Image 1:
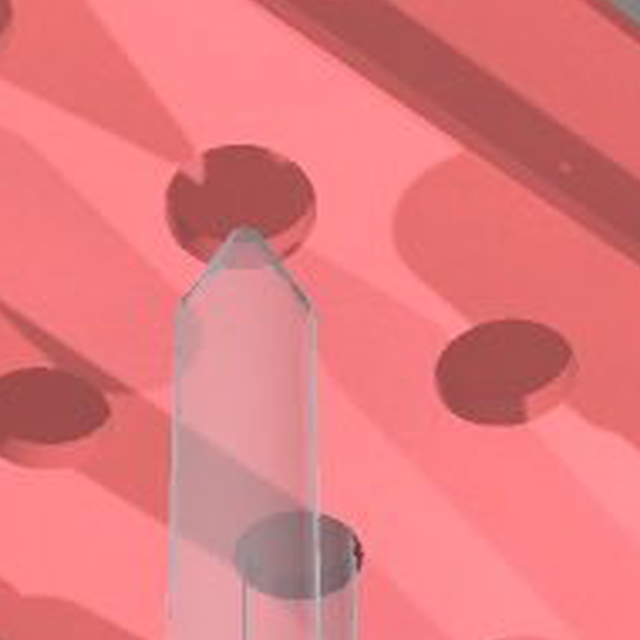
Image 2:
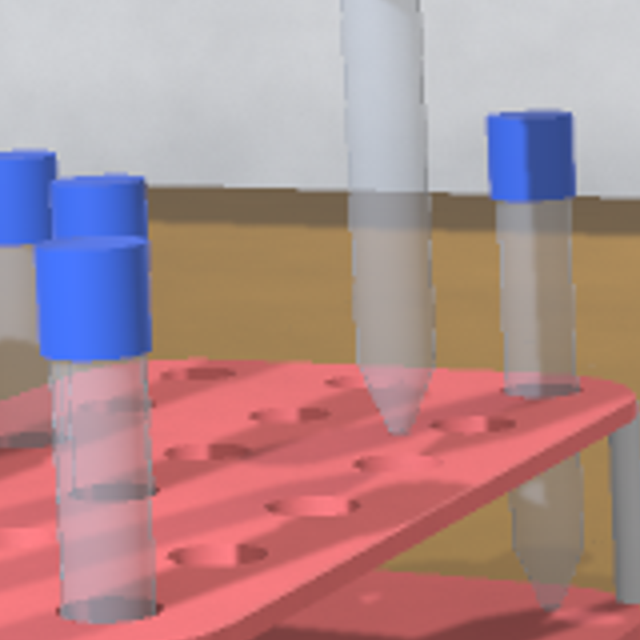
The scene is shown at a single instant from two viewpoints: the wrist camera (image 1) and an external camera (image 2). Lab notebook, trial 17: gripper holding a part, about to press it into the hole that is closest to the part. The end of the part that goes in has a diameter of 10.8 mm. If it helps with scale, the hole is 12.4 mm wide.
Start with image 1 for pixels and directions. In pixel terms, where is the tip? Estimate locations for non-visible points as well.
(245, 241)

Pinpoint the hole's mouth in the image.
(240, 209)

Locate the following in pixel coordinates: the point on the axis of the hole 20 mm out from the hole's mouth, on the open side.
(239, 383)

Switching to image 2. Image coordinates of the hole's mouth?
(397, 463)

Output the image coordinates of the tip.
(399, 432)

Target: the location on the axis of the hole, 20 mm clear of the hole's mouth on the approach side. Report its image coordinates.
(390, 319)

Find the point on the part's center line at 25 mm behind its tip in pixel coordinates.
(391, 252)

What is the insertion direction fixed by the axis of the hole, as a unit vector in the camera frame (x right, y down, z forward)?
[0.06, 1.00, 0.05]

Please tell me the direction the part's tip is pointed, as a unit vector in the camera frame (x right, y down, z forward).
[0.05, 1.00, 0.05]

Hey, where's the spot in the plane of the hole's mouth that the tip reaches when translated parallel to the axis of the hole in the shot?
(401, 463)

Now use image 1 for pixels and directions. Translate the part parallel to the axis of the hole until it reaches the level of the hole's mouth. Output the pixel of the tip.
(245, 205)

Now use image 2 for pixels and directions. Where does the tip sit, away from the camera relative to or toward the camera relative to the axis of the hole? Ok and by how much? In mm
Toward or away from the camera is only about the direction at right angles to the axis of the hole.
0.3 mm toward
